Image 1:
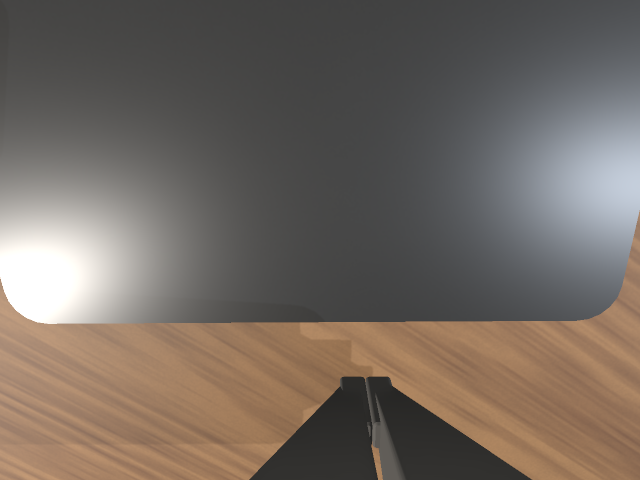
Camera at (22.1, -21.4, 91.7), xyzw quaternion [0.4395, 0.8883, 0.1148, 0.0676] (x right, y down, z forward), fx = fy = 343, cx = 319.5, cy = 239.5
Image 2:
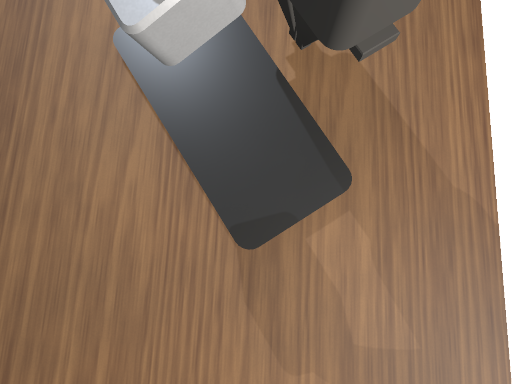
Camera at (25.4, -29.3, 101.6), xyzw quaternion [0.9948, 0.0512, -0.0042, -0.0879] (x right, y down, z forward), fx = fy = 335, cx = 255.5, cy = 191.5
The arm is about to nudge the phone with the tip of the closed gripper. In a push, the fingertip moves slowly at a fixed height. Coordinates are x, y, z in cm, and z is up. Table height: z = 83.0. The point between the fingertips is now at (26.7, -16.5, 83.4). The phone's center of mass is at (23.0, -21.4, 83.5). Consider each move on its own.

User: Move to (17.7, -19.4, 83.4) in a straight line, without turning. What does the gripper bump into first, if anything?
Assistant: The phone

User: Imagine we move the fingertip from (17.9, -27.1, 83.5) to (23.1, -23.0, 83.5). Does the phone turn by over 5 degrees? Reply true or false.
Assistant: true

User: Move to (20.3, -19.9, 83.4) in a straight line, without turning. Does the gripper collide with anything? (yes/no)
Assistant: yes
